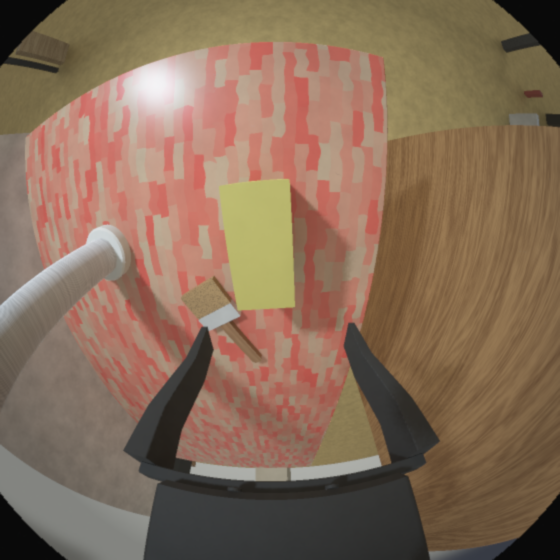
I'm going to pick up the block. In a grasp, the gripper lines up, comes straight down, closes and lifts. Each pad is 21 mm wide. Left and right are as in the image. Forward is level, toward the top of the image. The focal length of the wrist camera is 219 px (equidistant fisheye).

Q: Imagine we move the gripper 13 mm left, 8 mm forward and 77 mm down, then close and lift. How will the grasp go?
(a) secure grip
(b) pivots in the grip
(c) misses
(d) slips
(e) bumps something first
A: c

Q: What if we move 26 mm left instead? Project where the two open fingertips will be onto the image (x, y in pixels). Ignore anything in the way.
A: [176, 336] and [308, 337]

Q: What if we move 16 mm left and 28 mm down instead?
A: [199, 314] and [316, 312]
